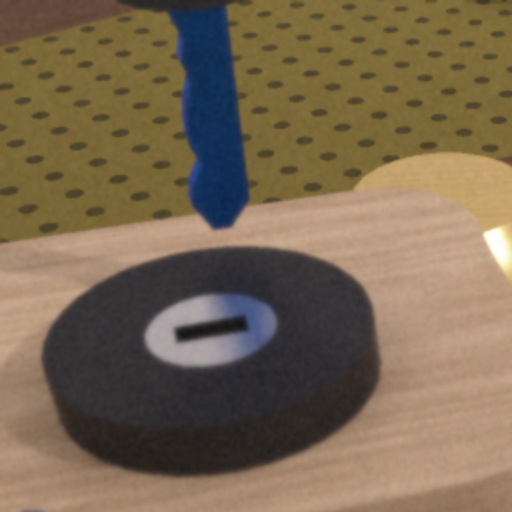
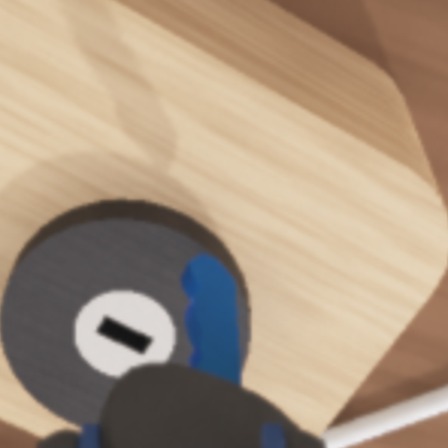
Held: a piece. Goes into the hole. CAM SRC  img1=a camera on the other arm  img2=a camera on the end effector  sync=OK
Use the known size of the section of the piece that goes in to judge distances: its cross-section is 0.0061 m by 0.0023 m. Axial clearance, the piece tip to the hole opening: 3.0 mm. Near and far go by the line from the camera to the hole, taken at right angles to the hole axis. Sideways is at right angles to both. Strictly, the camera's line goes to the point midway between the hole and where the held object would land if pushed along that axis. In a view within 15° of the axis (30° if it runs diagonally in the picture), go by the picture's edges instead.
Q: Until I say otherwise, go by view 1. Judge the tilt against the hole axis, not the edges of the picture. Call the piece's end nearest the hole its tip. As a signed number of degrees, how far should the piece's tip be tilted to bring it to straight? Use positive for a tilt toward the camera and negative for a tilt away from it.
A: +2°

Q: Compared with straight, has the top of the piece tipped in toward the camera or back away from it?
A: It has tipped 2 degrees in toward the camera.

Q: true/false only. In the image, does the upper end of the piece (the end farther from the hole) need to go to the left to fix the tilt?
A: true

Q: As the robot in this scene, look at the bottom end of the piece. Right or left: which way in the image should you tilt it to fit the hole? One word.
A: right

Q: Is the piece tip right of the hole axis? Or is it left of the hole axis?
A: right

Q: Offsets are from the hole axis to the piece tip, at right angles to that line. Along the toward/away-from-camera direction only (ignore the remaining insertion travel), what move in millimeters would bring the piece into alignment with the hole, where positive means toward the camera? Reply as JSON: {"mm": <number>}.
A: {"mm": 14.6}

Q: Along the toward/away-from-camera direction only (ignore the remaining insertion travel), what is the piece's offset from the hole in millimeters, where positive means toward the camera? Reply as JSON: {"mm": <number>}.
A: {"mm": -14.6}
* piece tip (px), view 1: (220, 223)
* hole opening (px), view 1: (211, 329)
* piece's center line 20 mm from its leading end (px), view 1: (193, 35)
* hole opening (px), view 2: (124, 335)
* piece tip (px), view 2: (205, 264)
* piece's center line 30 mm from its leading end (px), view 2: (210, 434)
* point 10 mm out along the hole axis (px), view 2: (117, 380)
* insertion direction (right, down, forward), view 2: [0.04, -0.57, 0.82]
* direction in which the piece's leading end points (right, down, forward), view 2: [0.00, -0.63, 0.78]
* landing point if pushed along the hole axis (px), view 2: (205, 252)
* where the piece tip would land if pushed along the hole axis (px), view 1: (225, 248)

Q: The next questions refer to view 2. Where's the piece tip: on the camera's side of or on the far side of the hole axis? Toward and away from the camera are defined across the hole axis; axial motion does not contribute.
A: camera's side

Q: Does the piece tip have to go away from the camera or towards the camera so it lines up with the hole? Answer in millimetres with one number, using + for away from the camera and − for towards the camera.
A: +12.3

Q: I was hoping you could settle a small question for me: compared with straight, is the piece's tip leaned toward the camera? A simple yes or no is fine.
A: Yes

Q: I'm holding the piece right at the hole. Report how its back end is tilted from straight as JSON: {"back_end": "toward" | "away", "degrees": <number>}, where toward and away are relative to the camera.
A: {"back_end": "away", "degrees": 3}
